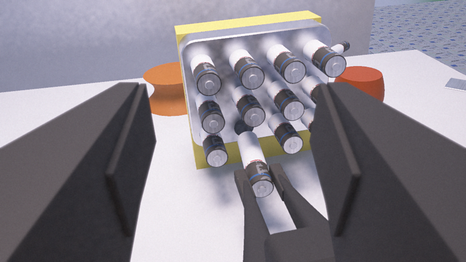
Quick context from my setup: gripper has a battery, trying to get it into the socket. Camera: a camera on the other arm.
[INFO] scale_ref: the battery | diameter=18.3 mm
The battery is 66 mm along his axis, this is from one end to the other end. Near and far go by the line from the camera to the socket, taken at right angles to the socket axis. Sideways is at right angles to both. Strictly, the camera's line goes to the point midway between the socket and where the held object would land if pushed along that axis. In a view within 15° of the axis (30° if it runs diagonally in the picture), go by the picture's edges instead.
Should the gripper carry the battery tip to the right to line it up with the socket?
yes
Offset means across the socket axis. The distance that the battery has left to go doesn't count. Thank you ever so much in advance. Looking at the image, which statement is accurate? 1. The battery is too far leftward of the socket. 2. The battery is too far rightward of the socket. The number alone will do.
1
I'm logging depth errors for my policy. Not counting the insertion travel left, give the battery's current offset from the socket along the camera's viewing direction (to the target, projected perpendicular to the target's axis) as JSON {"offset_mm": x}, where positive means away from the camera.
{"offset_mm": 3.6}
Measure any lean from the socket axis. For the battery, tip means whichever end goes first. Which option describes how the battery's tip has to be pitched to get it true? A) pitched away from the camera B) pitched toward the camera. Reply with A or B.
A
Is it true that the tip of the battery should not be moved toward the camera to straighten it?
Yes
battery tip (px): (247, 139)
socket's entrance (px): (244, 127)
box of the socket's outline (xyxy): [234, 118, 253, 136]
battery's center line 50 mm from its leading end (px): (258, 175)
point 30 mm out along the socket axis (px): (252, 144)
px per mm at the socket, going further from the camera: 0.9
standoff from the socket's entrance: 15.1 mm
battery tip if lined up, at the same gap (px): (247, 135)
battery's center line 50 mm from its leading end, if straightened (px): (262, 172)
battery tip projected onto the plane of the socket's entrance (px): (243, 131)
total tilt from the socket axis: 5 degrees
